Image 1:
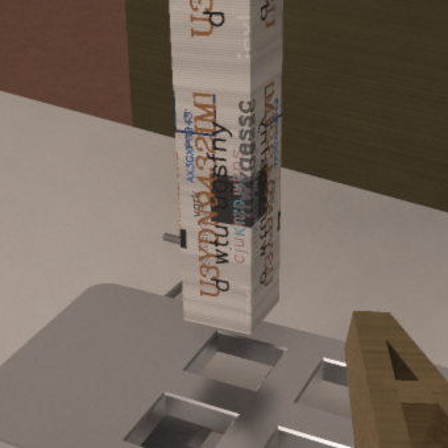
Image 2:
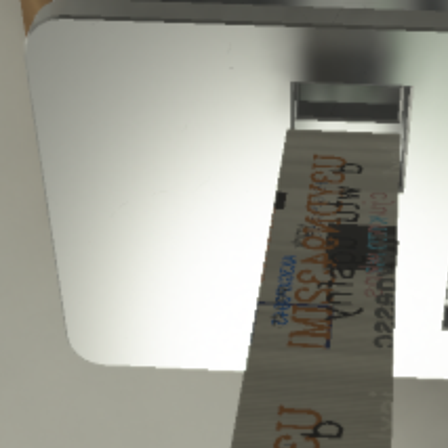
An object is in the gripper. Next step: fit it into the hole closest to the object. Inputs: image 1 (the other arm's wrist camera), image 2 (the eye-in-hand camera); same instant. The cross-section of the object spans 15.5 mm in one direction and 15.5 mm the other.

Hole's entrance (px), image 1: [235, 359]
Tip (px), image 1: [232, 310]
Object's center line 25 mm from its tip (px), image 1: [230, 203]
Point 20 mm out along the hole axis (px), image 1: [235, 282]
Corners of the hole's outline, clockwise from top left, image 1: [217, 331], [284, 348], [254, 389], [185, 369]
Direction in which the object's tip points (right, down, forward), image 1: [0.06, 0.86, 0.50]
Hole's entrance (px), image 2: [349, 139]
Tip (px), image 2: [341, 182]
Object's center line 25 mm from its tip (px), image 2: [331, 280]
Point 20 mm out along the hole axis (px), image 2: [347, 213]
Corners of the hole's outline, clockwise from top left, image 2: [293, 84], [410, 88], [401, 191], [292, 187]
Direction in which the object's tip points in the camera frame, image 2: [0.08, -0.69, 0.72]
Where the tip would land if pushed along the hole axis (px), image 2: [342, 137]
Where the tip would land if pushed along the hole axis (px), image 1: [232, 357]
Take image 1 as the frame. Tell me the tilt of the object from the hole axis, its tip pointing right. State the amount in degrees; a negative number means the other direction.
1
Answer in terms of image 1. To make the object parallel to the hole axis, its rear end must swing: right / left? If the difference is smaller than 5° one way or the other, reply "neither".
neither
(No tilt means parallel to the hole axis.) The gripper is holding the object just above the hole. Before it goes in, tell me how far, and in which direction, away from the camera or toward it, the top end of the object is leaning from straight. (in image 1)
3 degrees, away from the camera
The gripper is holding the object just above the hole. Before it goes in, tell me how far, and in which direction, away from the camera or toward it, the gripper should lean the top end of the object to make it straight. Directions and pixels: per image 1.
3 degrees, toward the camera
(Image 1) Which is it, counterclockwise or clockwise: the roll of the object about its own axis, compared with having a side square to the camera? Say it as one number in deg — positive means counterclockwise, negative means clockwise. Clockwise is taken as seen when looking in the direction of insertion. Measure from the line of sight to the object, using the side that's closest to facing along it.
-25
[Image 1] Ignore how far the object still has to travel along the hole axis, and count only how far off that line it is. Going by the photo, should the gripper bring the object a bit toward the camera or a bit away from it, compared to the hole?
A bit toward the camera, 0.6 mm.
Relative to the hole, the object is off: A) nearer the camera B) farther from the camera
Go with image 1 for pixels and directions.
B
